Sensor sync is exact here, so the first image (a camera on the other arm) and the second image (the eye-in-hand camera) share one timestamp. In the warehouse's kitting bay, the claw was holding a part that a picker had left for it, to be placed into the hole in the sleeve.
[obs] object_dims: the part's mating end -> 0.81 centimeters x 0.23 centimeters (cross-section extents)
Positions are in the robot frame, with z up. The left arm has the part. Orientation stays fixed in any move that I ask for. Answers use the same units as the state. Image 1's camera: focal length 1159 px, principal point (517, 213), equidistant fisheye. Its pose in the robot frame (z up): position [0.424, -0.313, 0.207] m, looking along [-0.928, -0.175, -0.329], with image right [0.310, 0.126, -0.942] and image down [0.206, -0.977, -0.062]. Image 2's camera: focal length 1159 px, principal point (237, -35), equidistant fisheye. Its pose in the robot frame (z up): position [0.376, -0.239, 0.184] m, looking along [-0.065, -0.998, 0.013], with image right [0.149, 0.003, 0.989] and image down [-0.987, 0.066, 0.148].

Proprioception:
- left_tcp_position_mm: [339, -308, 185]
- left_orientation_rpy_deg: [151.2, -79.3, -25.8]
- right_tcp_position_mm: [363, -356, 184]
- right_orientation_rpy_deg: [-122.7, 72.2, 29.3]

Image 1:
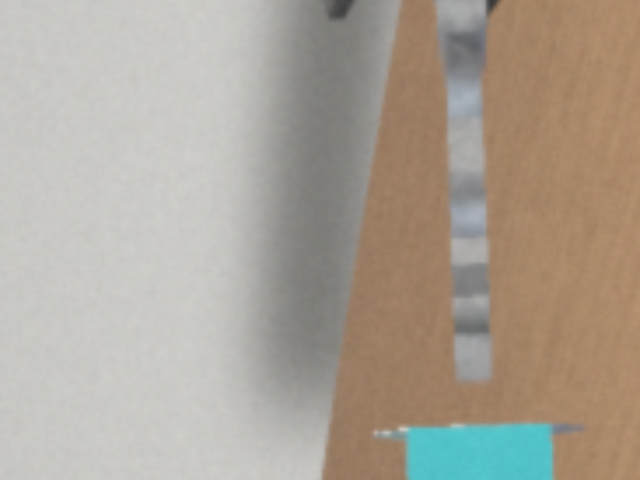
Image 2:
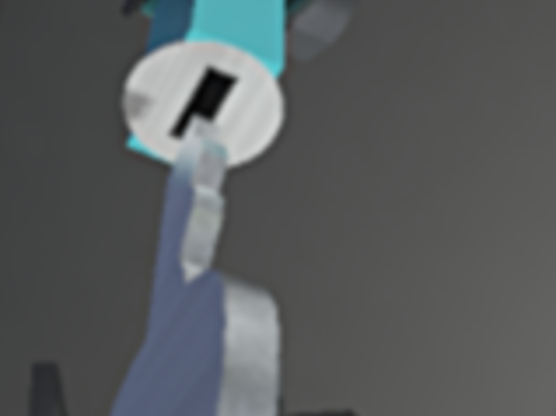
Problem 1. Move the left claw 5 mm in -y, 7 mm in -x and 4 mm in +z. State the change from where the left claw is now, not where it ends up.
[-7, -5, 4]
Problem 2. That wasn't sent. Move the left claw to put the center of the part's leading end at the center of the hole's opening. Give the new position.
[341, -311, 185]
